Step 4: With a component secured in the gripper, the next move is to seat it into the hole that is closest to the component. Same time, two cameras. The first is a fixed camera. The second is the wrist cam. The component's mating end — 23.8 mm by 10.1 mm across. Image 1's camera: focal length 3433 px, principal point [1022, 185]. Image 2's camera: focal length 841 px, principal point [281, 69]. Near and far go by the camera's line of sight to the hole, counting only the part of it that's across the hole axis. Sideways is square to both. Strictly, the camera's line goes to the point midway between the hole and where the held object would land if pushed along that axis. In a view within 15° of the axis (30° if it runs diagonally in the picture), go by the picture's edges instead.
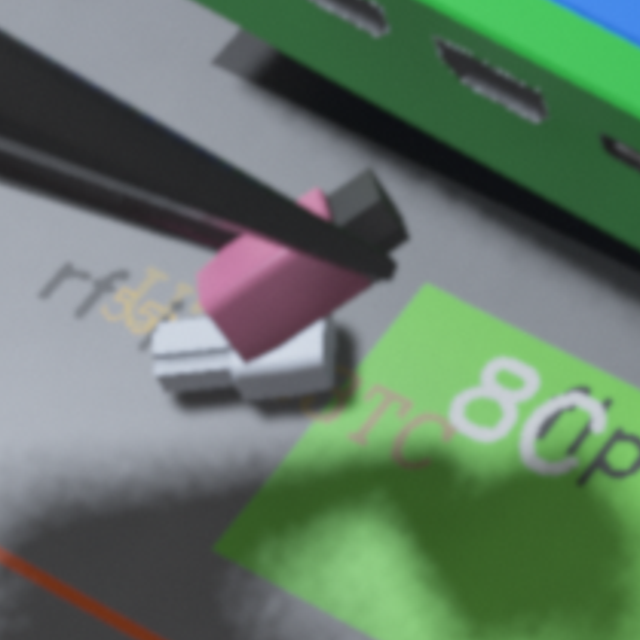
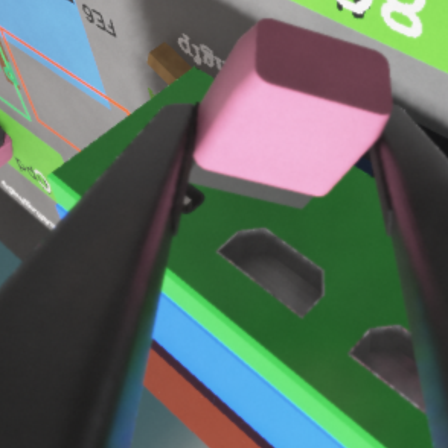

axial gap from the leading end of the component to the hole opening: 0.0316 m
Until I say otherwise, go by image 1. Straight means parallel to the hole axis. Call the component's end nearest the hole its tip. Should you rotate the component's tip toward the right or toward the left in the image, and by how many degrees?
Toward the left, 14°
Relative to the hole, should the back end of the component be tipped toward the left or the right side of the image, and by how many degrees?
Toward the right side, 14 degrees
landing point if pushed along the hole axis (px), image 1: [503, 81]
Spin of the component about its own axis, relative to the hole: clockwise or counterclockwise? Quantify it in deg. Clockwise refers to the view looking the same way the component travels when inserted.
42° counterclockwise
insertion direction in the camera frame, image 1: [0.55, -0.70, 0.45]
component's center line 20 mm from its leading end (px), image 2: [286, 117]
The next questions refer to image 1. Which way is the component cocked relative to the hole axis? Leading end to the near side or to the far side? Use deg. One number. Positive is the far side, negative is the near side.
-24
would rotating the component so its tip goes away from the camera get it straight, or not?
yes
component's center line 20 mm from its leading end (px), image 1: [295, 269]
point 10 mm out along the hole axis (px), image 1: [458, 121]
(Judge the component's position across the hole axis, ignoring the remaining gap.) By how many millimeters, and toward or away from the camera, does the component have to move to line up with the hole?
3.7 mm away from the camera.
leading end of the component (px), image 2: [245, 173]
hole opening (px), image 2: [275, 265]
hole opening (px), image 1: [493, 83]
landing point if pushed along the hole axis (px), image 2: [258, 265]
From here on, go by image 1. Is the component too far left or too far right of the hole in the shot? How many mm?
Right, 1.3 mm
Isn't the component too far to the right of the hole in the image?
Yes
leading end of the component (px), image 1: [391, 205]
